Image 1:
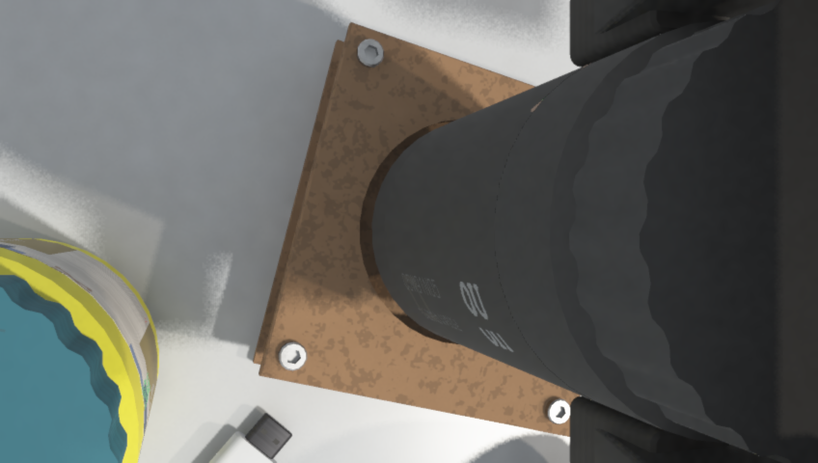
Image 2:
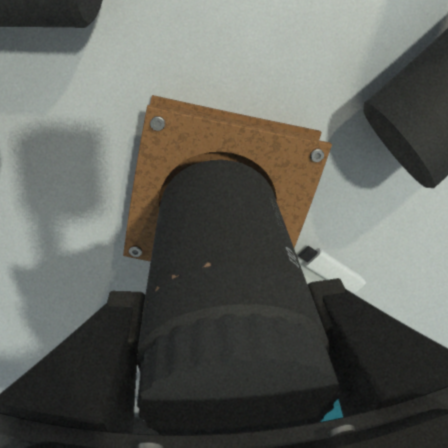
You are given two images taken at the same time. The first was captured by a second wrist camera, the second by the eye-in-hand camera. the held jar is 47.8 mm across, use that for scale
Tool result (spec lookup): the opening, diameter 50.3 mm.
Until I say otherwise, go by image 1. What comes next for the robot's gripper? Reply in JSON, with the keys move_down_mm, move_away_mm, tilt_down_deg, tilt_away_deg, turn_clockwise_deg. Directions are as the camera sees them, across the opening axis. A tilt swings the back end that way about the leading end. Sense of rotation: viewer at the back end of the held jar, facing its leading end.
{"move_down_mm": 0.1, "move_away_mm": -0.1, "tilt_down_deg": 0, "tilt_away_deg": 0, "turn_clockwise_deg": 0}
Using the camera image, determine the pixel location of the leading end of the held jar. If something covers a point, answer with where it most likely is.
x=475, y=231
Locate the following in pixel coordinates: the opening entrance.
x=469, y=231
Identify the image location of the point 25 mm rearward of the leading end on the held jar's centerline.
x=527, y=231
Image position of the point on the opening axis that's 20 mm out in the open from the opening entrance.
x=507, y=231
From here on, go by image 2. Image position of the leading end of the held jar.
x=218, y=209
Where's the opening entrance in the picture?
x=217, y=205
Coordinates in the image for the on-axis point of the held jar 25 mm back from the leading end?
x=221, y=245
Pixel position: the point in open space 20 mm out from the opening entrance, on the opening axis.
x=220, y=232
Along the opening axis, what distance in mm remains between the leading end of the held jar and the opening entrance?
3.4 mm
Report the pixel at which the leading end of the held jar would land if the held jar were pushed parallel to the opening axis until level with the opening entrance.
x=217, y=205
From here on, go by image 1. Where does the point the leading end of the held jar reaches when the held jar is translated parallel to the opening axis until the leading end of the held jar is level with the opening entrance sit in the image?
x=470, y=231
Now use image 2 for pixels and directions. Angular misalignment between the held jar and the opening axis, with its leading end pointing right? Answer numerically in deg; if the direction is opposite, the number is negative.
0
